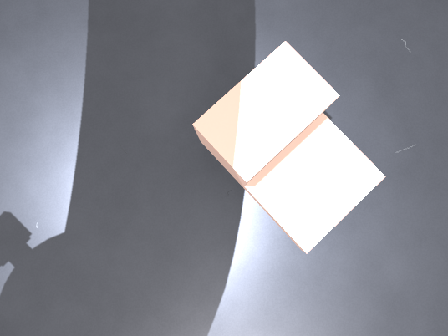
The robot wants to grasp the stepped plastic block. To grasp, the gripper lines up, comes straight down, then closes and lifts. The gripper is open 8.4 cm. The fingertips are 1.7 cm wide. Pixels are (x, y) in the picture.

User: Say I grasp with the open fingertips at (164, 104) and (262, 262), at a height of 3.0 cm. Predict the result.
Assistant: It slips out as the fingers close.
